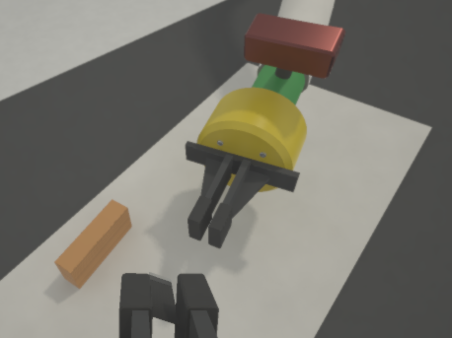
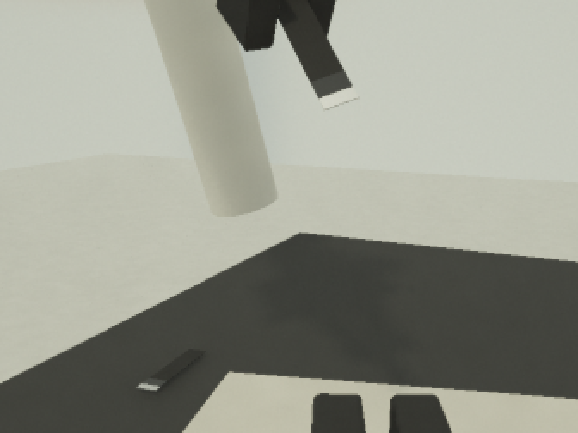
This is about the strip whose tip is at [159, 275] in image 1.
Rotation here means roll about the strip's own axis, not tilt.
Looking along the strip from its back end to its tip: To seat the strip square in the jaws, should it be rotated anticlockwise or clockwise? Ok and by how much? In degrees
18° anticlockwise
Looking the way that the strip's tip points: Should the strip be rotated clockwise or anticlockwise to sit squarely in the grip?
Anticlockwise
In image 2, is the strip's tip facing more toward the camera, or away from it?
Toward
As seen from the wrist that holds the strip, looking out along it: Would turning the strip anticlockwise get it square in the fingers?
Yes
